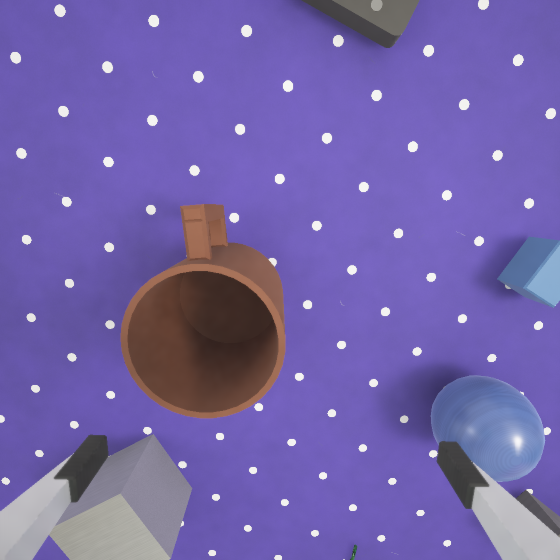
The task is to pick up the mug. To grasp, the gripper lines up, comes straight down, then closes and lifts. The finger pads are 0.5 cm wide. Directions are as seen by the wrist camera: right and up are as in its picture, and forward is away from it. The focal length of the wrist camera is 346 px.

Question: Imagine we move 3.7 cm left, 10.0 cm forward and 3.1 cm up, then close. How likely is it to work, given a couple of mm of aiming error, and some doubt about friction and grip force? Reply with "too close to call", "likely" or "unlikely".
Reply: likely

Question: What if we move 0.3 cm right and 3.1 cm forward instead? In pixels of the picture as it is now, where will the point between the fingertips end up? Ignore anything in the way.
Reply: (282, 409)

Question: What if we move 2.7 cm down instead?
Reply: (273, 537)

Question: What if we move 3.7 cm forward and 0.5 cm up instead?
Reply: (275, 391)

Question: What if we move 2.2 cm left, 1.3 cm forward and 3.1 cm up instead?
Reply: (208, 337)

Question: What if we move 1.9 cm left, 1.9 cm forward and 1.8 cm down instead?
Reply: (221, 471)

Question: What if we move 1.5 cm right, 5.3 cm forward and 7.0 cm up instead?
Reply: (308, 238)

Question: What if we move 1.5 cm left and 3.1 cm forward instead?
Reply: (236, 409)

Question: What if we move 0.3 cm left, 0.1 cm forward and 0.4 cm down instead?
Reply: (262, 459)
